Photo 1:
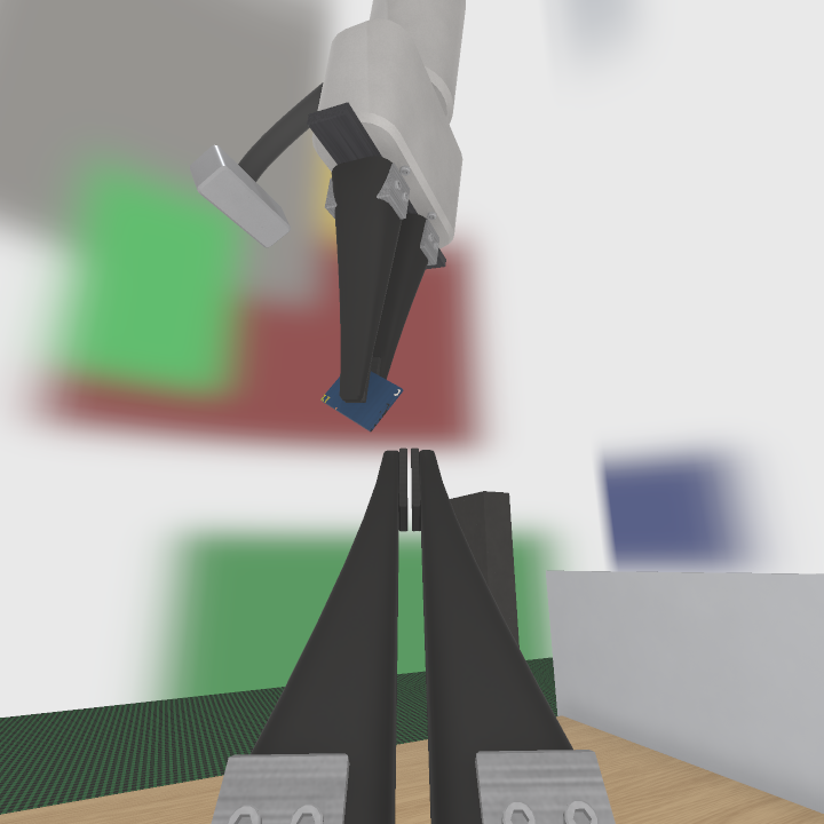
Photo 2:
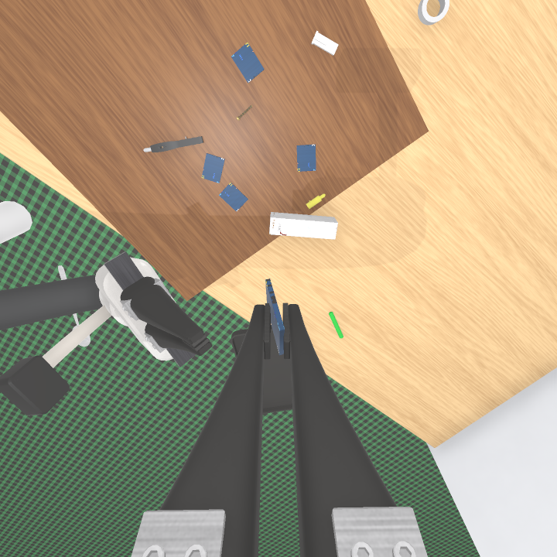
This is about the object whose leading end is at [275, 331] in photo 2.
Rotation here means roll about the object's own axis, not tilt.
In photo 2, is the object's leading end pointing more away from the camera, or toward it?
Away
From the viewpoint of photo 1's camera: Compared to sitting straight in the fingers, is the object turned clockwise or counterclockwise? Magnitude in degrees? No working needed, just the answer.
Clockwise, 14°
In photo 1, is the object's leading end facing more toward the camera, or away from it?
Toward
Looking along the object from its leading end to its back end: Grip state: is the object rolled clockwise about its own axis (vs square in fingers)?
Yes
